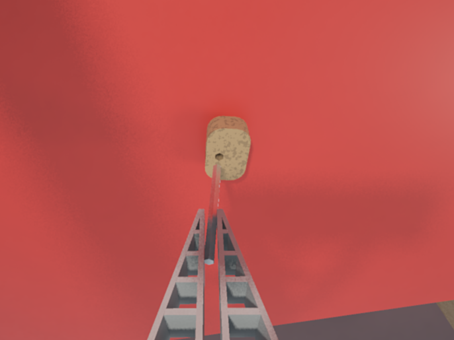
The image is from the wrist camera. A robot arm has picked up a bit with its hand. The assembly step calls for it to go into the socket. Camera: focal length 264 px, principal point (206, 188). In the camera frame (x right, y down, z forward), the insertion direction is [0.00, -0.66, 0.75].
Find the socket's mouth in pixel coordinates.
(219, 157)

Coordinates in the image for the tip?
(217, 167)

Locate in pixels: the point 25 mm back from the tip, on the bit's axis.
(214, 193)

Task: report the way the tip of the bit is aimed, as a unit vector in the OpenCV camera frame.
[0.08, -0.68, 0.73]

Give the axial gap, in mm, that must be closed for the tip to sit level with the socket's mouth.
10.0 mm

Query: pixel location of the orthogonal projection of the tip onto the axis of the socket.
(219, 165)

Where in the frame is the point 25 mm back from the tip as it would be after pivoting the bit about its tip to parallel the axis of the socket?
(218, 192)

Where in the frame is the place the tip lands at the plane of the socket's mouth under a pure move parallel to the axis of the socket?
(216, 158)

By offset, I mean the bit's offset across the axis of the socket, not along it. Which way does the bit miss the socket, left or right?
left

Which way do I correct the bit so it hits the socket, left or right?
right

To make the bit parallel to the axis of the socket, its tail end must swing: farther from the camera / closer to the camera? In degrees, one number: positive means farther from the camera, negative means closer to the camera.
-2

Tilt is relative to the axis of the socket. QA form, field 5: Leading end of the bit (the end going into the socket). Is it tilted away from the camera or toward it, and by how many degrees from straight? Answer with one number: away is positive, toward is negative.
-2°

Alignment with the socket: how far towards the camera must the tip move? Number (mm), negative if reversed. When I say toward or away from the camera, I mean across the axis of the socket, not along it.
1.0

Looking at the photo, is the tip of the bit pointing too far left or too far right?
It's pointing too far right.

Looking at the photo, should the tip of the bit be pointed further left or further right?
It should be pointed further left.

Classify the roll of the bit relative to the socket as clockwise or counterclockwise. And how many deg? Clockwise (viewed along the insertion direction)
Can't tell exactly from this view: probably between 11° clockwise and 23° counterclockwise. A closer look or another angle would help.

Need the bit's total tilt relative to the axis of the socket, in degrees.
5
